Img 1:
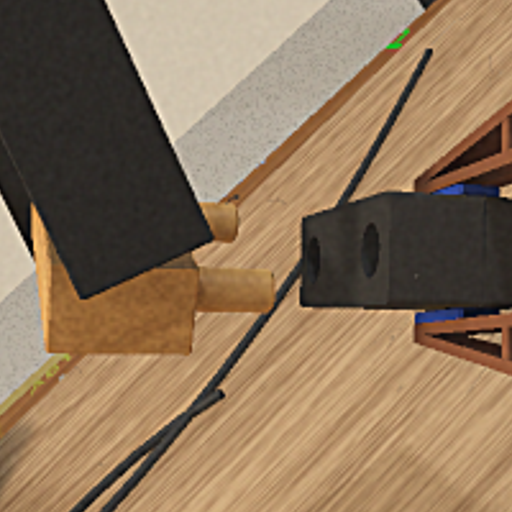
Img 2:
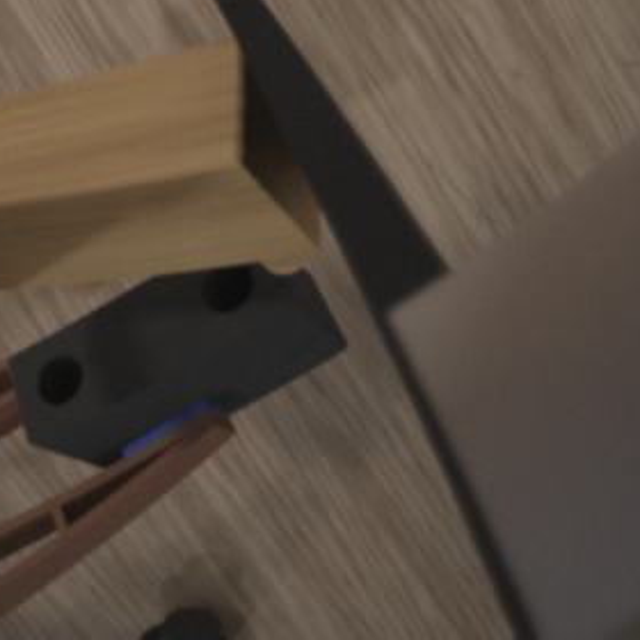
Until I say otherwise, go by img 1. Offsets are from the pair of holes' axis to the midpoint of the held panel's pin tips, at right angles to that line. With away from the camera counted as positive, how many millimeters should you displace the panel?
-12.8 mm

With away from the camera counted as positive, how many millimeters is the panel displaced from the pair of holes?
12.8 mm
